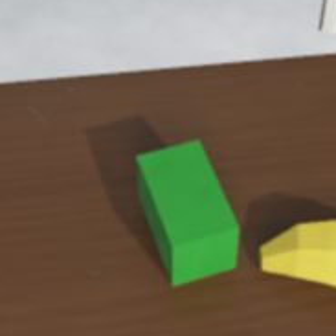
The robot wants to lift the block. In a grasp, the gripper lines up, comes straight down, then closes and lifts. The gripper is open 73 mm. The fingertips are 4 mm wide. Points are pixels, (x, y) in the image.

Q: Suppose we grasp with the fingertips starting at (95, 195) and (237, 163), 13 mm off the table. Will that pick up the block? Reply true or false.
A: true
